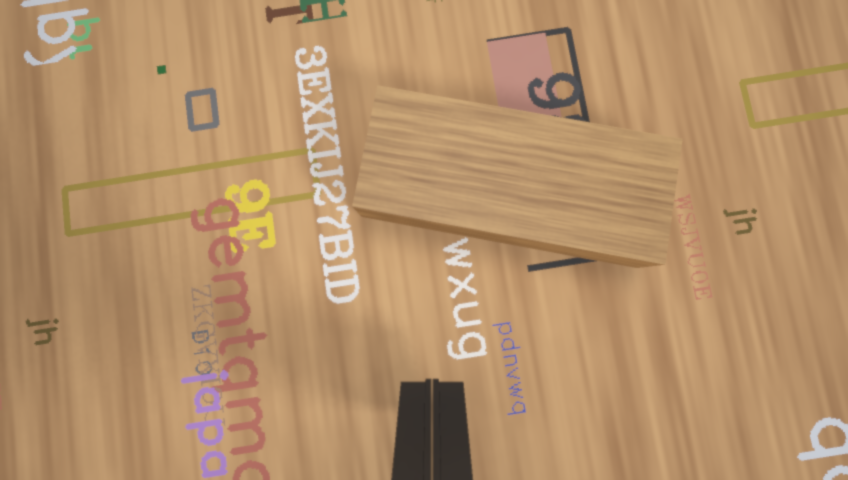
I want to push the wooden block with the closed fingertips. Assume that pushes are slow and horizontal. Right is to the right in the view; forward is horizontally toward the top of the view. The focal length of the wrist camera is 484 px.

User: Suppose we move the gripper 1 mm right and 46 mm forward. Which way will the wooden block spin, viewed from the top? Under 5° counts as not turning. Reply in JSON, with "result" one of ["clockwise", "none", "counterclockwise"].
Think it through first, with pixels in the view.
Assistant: The push goes from (432, 407) to (437, 179).
In the view, it goes mostly up.
The center of mass is at (512, 180).
The push's line passes left of the center of mass.
Pushing up, left of the center of mass, turns it clockwise.
Answer: {"result": "clockwise"}
